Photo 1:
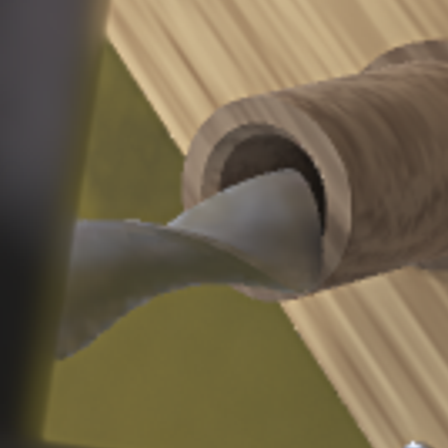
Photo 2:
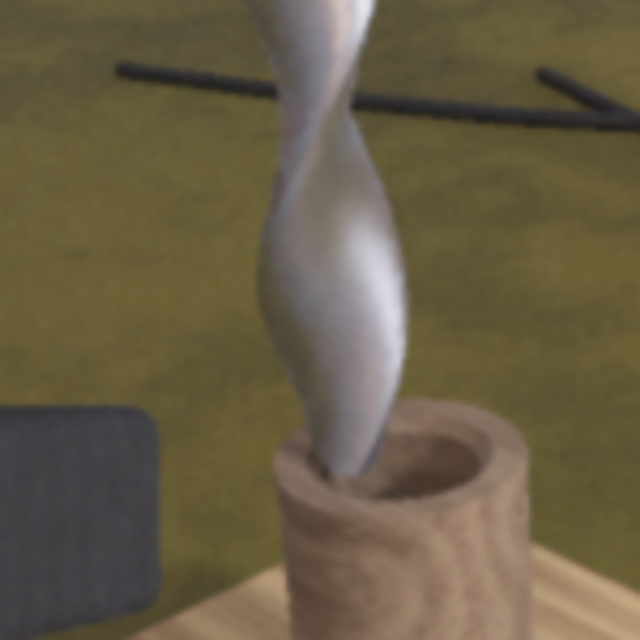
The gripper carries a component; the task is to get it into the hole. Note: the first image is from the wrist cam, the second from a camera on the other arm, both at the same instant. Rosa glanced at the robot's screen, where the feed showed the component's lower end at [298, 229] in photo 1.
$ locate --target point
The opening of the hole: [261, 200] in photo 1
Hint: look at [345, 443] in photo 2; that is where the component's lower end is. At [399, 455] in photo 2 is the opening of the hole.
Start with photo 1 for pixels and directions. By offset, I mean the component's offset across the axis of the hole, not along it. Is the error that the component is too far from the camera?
No
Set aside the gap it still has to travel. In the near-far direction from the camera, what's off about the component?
It's too near the camera.
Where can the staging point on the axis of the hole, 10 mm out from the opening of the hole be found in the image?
[190, 218]
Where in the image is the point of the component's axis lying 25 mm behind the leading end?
[111, 277]
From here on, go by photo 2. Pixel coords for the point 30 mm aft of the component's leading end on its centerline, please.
[315, 109]
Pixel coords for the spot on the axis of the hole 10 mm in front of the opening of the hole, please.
[391, 347]
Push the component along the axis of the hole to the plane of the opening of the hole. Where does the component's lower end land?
[345, 445]
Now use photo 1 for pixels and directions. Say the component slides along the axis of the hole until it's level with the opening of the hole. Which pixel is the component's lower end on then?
[299, 229]
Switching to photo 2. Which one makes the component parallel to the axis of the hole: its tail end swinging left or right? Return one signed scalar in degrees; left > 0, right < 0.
0
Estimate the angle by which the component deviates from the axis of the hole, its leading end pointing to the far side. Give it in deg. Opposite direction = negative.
0
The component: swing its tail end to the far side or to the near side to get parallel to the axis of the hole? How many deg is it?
0°
